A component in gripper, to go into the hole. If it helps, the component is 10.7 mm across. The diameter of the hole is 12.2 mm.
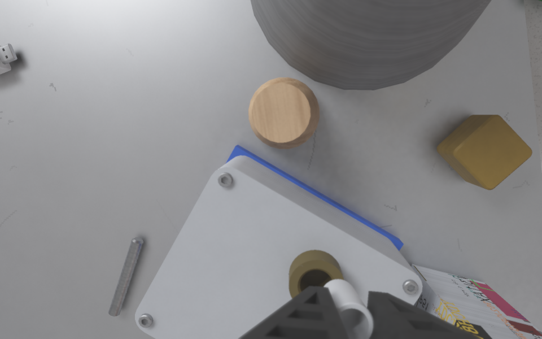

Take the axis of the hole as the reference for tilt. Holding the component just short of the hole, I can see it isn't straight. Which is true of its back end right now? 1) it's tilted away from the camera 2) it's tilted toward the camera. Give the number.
2
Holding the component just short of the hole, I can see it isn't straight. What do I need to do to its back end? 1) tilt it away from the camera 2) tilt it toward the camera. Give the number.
1
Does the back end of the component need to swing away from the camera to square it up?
Yes
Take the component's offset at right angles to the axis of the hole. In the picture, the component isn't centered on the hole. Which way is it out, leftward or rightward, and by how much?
Rightward, 6.4 mm
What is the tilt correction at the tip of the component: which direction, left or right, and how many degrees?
Right, 3°
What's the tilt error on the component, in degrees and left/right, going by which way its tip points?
3° left
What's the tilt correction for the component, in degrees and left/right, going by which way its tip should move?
3° right
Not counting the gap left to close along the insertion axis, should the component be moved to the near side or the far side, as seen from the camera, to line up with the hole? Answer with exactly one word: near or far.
far
